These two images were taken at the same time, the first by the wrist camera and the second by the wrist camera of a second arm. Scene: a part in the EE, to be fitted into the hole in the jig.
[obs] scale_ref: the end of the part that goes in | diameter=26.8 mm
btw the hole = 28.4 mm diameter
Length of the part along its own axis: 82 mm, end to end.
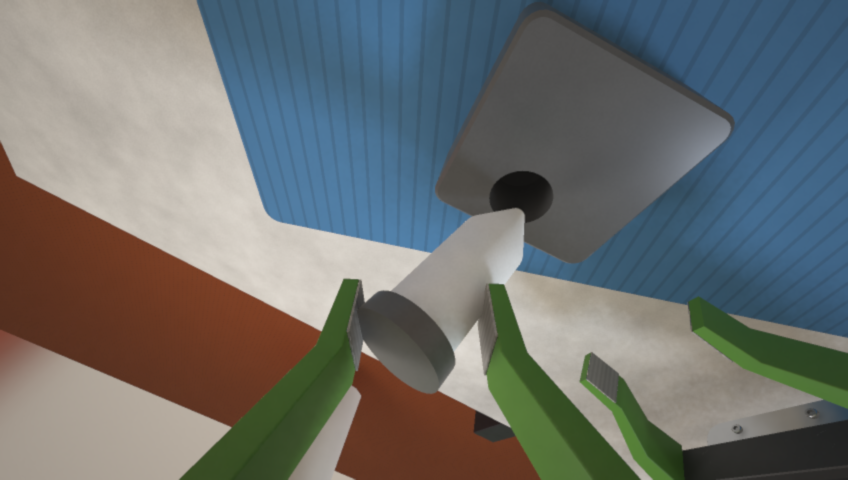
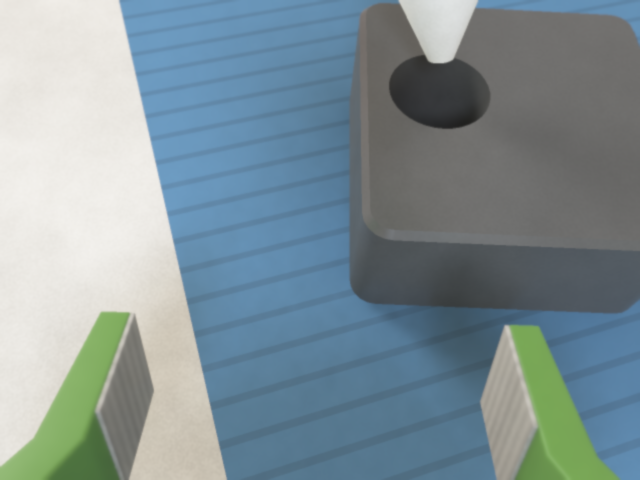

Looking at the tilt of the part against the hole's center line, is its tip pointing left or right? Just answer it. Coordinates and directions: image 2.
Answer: right
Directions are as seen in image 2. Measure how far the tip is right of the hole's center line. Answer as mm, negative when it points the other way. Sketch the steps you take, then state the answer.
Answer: Tip at x=440, y=58, hole at x=439, y=89
Gap along the axis ≈ 11.0 mm
Pushed straight in, it lands at x=432, y=88
Its miss has a component of 7.4 px left
Scale that way ≈ 3.62 px/mm
Offset = 7.4 / 3.62 = 2.0 mm
Final answer: -2.0
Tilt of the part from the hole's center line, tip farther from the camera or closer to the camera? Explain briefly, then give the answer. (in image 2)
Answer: If it were straight, the part would be seen about 49° from end-on
It's seen about 69° from end-on
Its back end leans 69 - 49 = 20° farther from the camera, so its tip points closer to the camera
Final answer: closer
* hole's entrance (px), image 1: x=520, y=198
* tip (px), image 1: x=517, y=214
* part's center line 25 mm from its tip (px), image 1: x=489, y=245
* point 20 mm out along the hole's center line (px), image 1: x=520, y=224
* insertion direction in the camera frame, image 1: [0.22, -0.63, 0.74]
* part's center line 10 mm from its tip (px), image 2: x=440, y=19
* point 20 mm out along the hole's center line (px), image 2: x=456, y=31
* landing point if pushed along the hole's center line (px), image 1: x=517, y=201
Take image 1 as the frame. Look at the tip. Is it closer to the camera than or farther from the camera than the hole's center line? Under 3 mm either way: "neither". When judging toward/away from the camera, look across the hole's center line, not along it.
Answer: neither
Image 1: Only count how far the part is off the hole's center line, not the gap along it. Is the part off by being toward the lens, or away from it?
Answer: Away from the lens, 1.5 mm.
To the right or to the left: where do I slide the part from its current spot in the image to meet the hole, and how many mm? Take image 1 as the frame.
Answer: To the right, 1.4 mm
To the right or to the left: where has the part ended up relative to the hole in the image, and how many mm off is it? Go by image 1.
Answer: To the left, 1.4 mm
